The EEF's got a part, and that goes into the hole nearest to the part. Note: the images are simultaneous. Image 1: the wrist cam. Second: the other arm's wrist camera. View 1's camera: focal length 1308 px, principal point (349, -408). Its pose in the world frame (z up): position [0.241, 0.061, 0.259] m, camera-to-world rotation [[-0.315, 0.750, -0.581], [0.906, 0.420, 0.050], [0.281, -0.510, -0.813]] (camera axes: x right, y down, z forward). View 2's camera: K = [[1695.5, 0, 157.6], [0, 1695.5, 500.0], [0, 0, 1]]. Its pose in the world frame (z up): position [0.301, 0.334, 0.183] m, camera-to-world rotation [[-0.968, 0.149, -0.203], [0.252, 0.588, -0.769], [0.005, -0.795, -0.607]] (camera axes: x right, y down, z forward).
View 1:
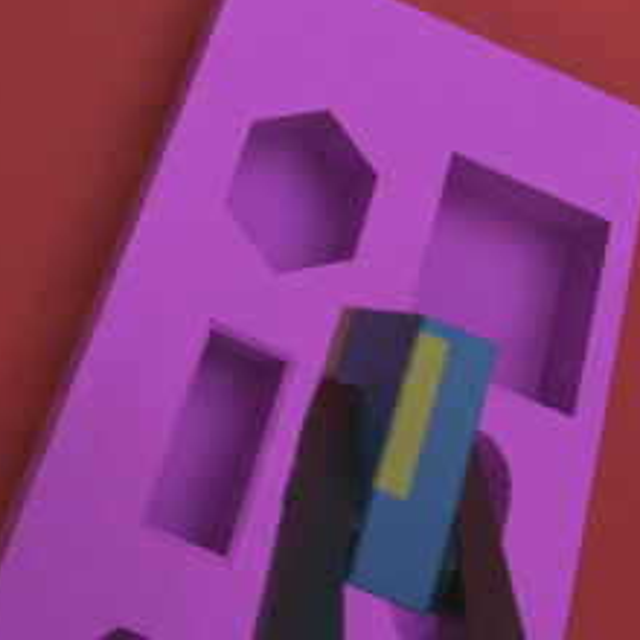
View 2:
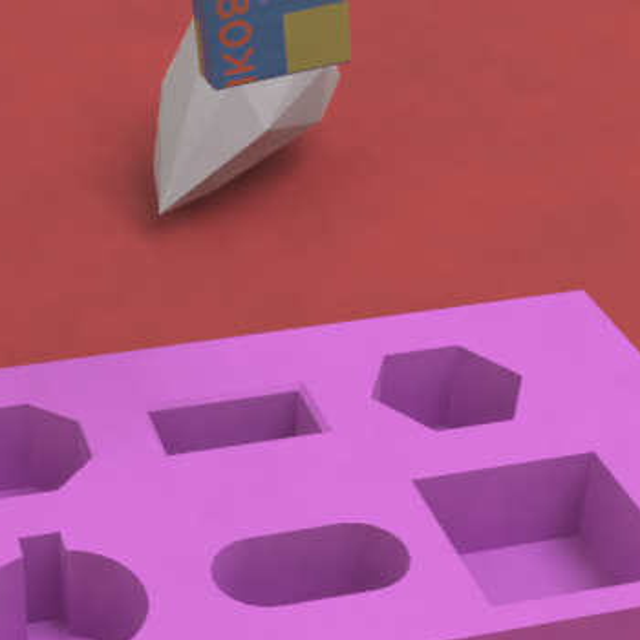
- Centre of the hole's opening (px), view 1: (219, 439)
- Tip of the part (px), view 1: (341, 412)
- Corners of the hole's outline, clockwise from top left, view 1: (212, 328), (289, 361), (227, 558), (144, 523)
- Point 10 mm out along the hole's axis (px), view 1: (233, 440)
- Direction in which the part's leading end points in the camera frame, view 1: [-0.16, 0.46, 0.87]
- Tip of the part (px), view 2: (275, 69)
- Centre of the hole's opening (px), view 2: (235, 417)
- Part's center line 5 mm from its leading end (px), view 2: (272, 36)
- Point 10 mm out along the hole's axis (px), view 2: (236, 367)
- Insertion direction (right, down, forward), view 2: [0.00, 0.79, 0.61]
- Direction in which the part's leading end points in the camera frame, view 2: [0.13, 0.82, 0.55]
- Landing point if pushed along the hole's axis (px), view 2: (258, 416)
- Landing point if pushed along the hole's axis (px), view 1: (232, 412)
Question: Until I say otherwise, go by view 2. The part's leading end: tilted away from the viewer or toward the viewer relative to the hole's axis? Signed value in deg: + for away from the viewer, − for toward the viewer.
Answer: -3
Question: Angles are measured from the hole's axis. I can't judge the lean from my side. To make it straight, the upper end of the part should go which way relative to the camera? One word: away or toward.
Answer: toward
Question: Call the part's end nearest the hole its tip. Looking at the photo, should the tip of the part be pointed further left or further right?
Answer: It should be pointed further left.
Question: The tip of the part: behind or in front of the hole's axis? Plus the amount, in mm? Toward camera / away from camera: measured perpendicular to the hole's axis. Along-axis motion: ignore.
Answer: Behind, 0.6 mm
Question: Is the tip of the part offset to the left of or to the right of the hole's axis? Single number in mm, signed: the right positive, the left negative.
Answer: +4.0
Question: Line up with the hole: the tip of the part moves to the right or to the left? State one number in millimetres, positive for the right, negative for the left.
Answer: -4.0
